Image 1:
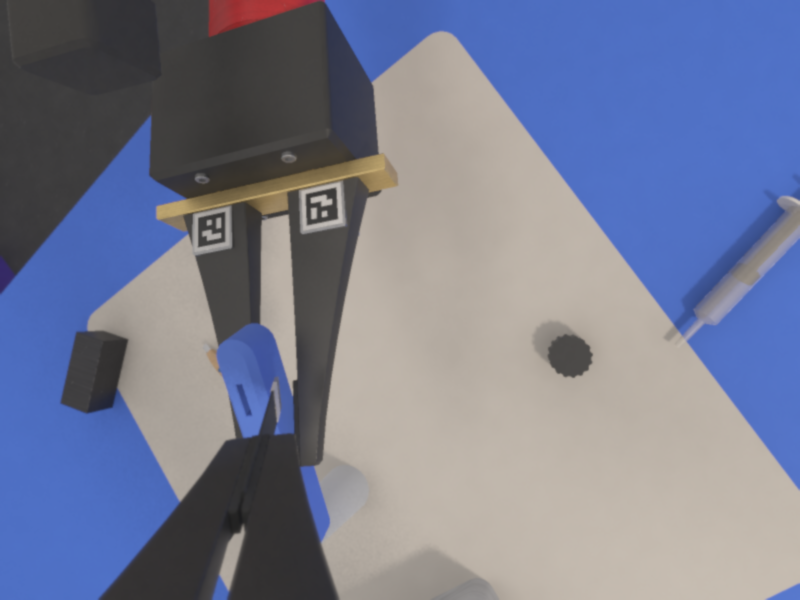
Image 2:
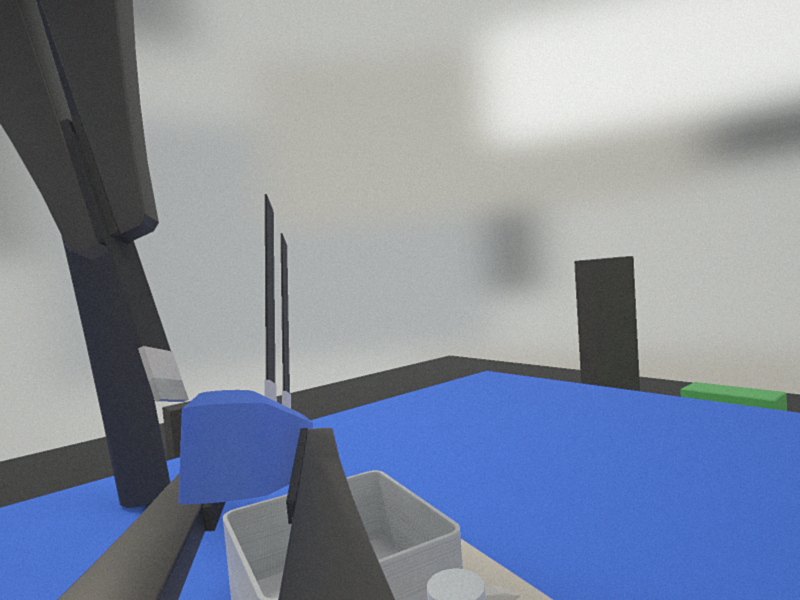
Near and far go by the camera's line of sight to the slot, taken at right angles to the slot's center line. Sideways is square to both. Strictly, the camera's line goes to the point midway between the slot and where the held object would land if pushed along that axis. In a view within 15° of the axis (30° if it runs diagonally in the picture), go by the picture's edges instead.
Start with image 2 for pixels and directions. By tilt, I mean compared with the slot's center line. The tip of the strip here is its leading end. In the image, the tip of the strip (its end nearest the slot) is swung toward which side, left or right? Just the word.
right
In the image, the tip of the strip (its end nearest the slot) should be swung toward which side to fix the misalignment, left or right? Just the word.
left
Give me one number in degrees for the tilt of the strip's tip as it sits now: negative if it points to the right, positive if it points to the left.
-19°
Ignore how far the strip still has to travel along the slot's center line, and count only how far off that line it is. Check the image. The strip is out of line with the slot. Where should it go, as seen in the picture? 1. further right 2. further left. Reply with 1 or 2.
1
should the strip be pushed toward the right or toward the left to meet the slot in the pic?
toward the right
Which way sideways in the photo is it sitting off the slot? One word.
left
